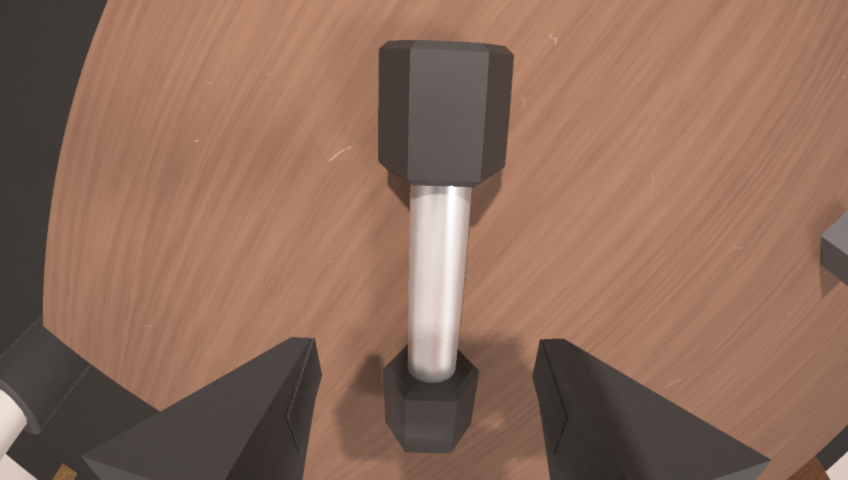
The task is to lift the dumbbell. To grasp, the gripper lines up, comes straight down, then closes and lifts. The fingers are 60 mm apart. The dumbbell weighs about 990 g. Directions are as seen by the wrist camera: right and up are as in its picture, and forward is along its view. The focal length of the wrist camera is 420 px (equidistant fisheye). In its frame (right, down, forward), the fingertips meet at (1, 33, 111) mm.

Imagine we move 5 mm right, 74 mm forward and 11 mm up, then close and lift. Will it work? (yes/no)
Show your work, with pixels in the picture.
Open fingertips: (370, 288) and (504, 288)
Their height above the table: 21 mm
Way in: clear.
The fingers overlap it by 13 mm from their tips.
Width at the pads: 24 mm
Once gripped, the pads press on it head-on.
Weight: about 990 g
Center of mass: (436, 282), 4 mm horizontally from the middle of where it's gripped
The pads can hold that.
Answer: yes
